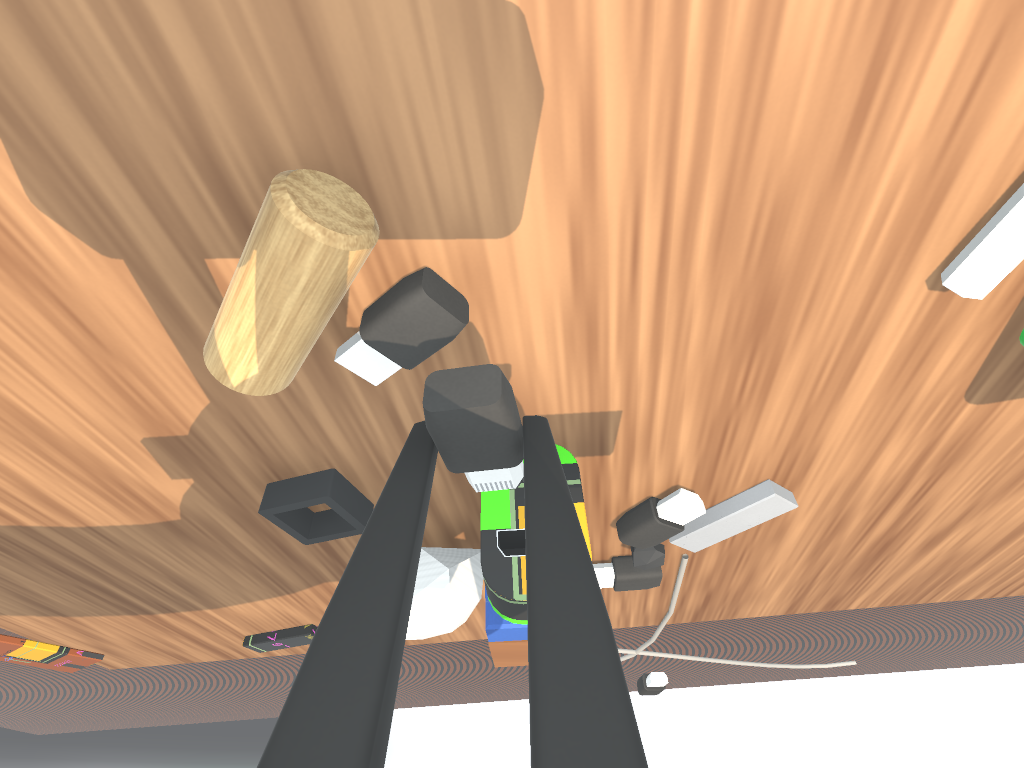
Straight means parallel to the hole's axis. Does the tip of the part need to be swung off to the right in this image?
No.

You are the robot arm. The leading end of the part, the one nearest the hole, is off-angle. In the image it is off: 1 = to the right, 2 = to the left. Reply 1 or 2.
1

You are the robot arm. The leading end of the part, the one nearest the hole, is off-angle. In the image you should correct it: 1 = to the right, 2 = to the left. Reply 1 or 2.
2

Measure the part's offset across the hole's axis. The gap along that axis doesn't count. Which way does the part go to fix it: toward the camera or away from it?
Away from the camera, 0.8 mm.

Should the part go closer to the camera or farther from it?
Farther

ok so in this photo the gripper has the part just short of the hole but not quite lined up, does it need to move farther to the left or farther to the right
farther to the right
